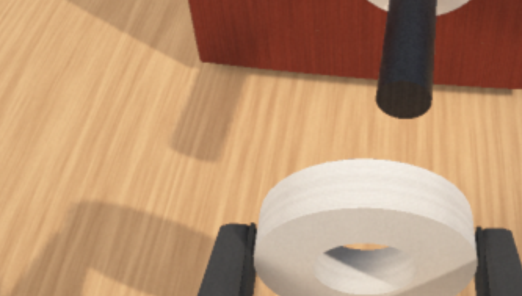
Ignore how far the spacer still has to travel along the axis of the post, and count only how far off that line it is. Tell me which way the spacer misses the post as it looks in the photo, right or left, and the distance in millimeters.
Left, 4.3 millimeters

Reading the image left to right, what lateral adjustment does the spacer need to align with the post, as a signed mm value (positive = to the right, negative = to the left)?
+4.3 mm

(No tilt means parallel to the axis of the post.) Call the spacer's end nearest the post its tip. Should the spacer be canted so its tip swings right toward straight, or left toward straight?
Right

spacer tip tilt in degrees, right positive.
-5

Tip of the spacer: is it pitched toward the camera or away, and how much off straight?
Away, 2°

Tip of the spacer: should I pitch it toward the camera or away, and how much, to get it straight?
Toward, 2°

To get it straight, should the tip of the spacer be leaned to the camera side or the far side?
Lean it 2° to the camera side.

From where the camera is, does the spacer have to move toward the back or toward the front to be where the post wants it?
front

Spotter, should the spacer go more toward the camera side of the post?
Yes

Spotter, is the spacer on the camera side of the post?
No
